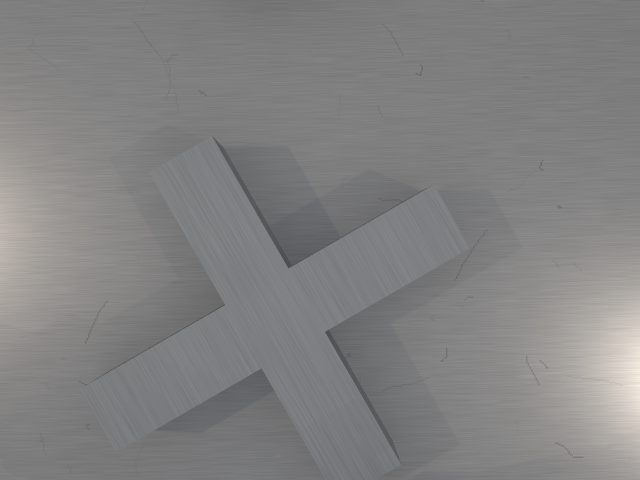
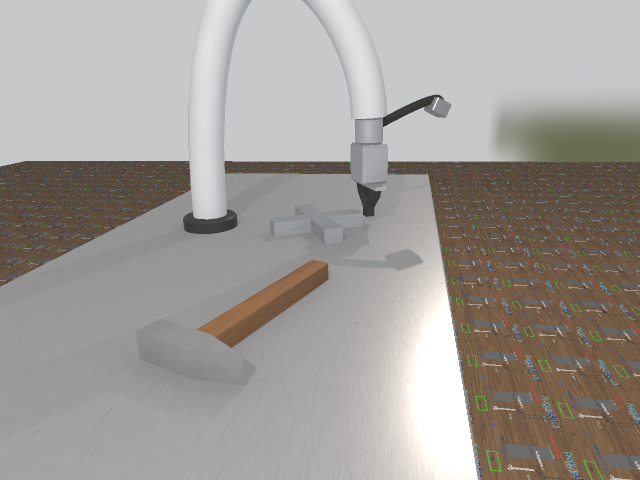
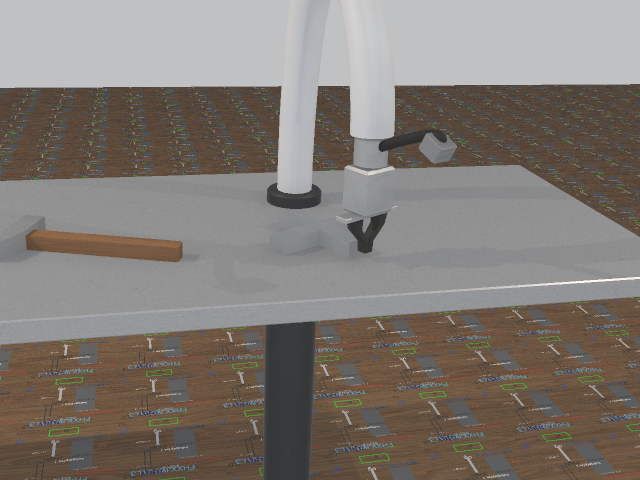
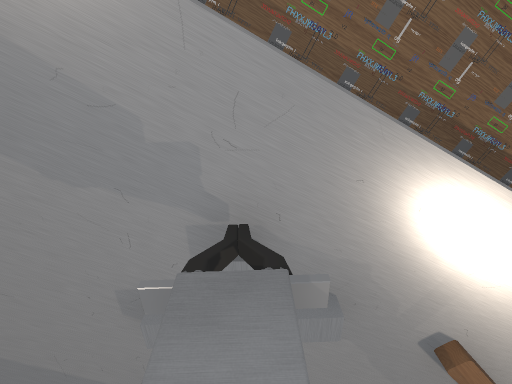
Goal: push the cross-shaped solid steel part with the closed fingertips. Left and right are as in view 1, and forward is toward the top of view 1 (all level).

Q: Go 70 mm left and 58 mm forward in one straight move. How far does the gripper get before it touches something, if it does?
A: About 10 mm
